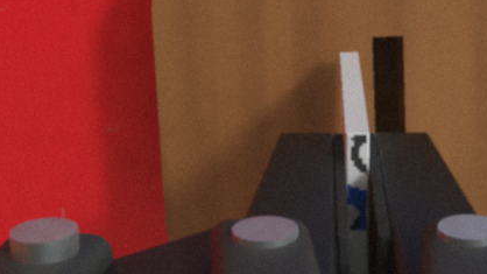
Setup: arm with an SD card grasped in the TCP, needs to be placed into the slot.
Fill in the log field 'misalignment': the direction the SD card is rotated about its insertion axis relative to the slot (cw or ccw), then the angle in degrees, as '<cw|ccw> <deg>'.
cw 2
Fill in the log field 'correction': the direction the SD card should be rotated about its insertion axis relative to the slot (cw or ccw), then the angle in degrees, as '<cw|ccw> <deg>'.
ccw 2
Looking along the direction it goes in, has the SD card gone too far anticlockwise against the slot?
No
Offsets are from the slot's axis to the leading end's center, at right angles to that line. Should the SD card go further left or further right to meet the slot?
right
